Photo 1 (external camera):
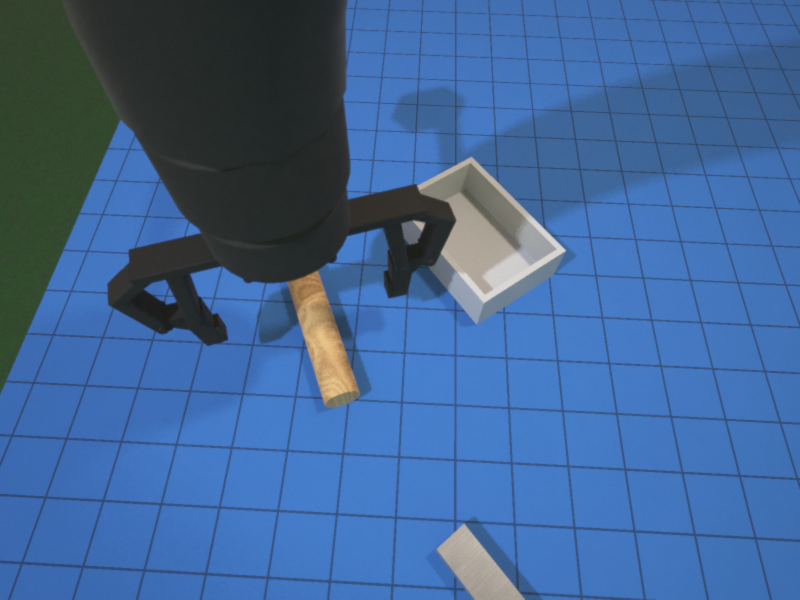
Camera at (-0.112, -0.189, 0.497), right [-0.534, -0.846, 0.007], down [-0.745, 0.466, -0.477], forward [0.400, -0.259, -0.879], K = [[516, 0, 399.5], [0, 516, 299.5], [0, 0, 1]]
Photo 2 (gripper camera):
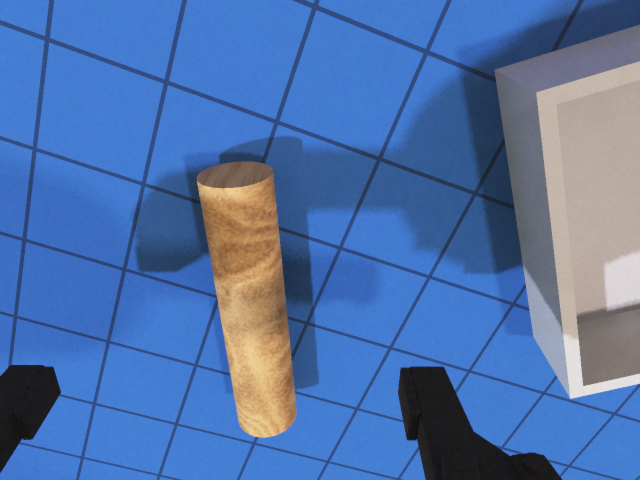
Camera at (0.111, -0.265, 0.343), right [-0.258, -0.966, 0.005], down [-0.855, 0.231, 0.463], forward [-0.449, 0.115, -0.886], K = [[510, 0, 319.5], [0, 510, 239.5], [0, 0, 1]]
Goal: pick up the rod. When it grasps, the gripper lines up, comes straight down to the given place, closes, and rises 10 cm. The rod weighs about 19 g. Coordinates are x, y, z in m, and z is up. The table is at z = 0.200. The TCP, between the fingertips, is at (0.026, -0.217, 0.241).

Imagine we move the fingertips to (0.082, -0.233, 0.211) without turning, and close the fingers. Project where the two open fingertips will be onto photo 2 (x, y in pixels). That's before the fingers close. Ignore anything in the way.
(57, 129) and (401, 132)

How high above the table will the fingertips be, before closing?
0.011 m

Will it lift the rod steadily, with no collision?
No.

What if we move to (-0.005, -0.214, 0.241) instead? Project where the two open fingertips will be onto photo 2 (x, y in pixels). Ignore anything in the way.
(99, 458) and (408, 458)

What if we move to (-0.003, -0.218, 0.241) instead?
(108, 449) and (419, 450)

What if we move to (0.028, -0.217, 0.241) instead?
(53, 371) and (396, 372)

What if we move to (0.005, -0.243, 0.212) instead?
(198, 347) and (473, 348)

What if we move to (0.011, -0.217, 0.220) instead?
(111, 367) and (398, 368)
